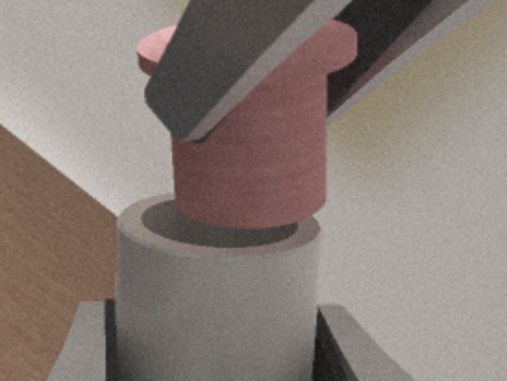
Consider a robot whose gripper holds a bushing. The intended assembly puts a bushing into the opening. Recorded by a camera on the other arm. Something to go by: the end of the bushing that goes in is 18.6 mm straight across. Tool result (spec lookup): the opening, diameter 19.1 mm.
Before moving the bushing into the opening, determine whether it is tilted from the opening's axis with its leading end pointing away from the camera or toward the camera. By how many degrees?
7 degrees away

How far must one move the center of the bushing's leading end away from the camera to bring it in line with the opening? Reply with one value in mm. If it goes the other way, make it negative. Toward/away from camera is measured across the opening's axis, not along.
-3.0

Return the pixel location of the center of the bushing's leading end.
(249, 196)

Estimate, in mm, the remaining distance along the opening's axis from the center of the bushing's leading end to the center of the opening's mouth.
2.3 mm

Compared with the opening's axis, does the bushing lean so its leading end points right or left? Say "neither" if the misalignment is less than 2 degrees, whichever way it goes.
Right

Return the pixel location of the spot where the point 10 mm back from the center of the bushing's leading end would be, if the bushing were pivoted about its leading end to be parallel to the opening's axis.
(253, 117)

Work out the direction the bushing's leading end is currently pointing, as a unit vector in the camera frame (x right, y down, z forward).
[0.10, 0.93, 0.36]

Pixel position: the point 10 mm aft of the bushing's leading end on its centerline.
(247, 120)

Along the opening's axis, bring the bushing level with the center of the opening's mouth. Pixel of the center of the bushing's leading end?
(248, 213)

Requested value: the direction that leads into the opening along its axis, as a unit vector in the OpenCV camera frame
[0.00, 0.96, 0.27]

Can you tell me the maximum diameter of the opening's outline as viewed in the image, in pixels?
157

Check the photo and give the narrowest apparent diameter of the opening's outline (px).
51

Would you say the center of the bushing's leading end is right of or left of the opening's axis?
Right

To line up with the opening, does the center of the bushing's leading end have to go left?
Yes

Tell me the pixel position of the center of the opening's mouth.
(218, 220)
